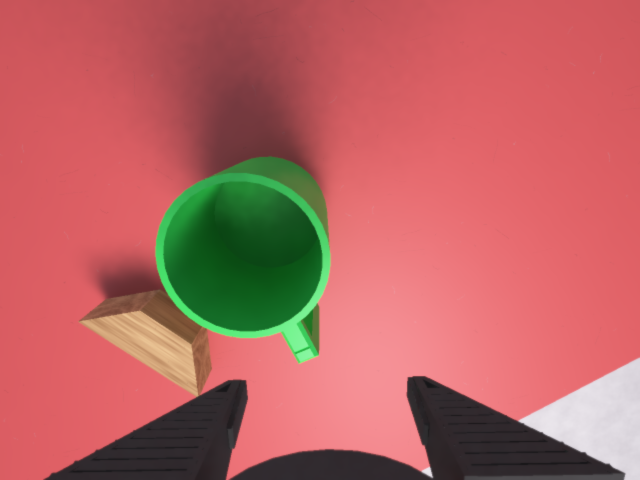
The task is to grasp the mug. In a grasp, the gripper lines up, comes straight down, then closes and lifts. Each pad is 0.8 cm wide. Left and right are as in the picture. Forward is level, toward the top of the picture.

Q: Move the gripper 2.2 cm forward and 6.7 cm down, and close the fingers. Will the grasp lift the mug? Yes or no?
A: Yes
